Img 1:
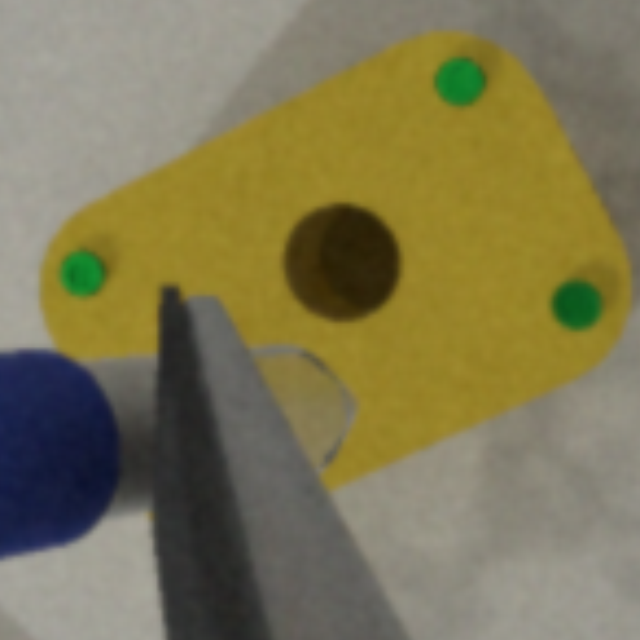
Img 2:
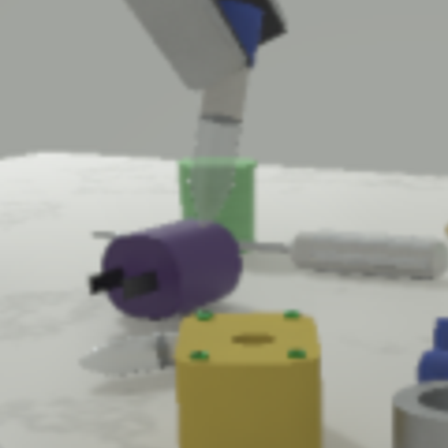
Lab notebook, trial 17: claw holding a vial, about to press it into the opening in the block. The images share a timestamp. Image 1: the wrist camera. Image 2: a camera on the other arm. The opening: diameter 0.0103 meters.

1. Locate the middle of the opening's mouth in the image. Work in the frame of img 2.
(253, 339)

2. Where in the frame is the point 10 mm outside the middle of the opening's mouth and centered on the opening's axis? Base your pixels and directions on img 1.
(324, 266)

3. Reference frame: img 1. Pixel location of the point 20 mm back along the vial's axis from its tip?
(195, 426)

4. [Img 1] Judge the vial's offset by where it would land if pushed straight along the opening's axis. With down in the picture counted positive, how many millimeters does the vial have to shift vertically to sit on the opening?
-9.5 mm

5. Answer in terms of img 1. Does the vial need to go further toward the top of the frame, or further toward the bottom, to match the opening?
Further toward the top

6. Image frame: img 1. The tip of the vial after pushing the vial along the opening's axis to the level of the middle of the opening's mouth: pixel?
(386, 374)

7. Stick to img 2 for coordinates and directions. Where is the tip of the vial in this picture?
(204, 225)

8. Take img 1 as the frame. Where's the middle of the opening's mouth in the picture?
(341, 262)

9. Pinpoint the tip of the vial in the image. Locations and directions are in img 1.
(343, 405)

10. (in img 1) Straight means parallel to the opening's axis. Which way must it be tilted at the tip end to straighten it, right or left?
left

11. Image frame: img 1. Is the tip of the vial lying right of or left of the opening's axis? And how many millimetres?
3.7 mm right

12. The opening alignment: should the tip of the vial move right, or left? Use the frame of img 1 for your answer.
left

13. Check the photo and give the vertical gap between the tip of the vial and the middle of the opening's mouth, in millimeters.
25.9

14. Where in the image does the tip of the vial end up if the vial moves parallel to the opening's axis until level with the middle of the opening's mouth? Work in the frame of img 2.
(208, 339)

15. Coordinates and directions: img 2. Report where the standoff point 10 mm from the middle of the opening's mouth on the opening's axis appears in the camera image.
(252, 295)
